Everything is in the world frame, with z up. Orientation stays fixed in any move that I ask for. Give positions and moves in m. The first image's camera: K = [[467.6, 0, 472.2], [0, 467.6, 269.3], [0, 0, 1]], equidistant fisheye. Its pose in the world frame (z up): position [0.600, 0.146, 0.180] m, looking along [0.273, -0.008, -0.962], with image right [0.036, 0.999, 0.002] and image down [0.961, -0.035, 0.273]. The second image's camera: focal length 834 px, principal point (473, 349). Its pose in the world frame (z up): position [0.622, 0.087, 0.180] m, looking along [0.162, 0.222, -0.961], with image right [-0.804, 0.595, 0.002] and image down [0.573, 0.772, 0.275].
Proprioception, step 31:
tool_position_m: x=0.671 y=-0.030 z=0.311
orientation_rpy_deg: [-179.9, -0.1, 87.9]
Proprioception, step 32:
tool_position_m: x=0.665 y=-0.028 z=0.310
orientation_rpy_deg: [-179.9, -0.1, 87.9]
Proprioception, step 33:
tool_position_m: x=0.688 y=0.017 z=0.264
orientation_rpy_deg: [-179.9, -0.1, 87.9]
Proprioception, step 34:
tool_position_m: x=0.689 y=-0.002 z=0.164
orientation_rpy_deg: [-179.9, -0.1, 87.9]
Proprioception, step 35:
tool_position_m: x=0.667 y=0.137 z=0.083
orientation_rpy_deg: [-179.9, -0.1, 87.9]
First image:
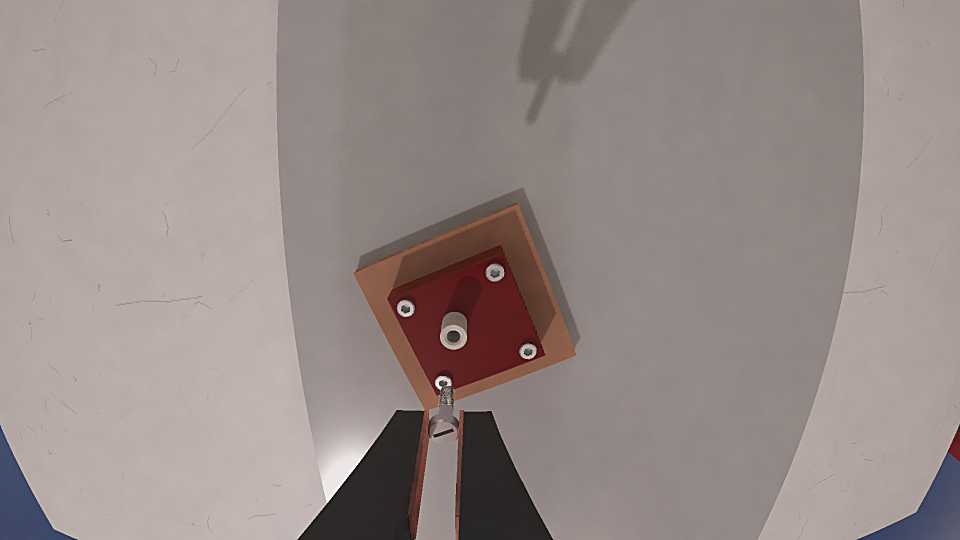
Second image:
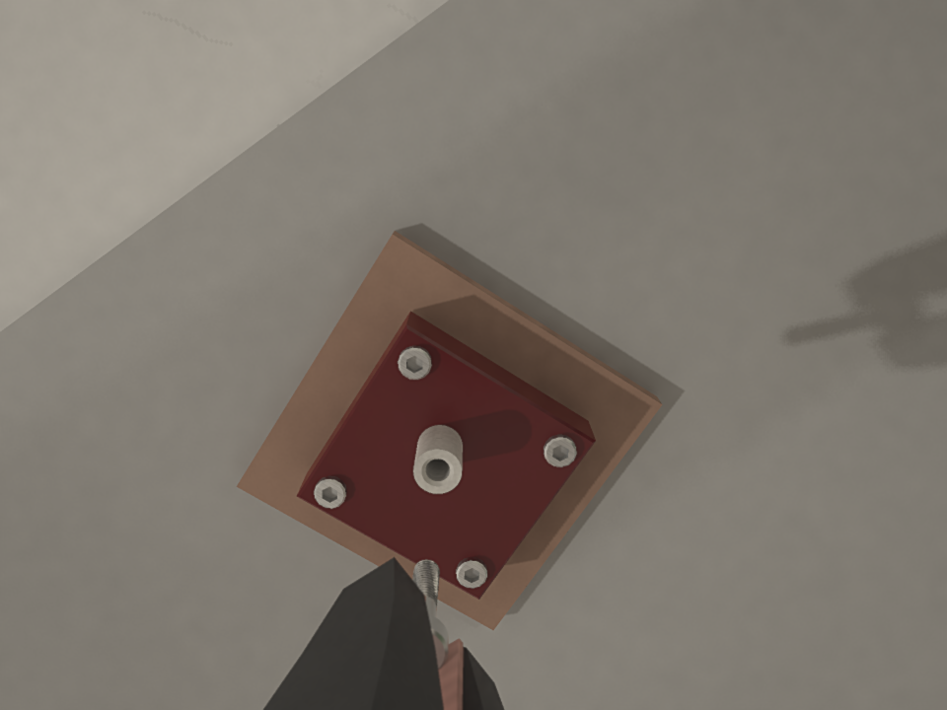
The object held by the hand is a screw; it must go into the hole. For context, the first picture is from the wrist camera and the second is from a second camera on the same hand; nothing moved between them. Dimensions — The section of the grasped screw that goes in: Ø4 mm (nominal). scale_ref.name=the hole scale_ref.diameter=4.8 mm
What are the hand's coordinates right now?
x=0.667 y=0.137 z=0.083

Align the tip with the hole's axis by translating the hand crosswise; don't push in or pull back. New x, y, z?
x=0.667 y=0.137 z=0.083

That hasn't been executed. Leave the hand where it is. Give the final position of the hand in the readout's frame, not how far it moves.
x=0.667 y=0.137 z=0.083
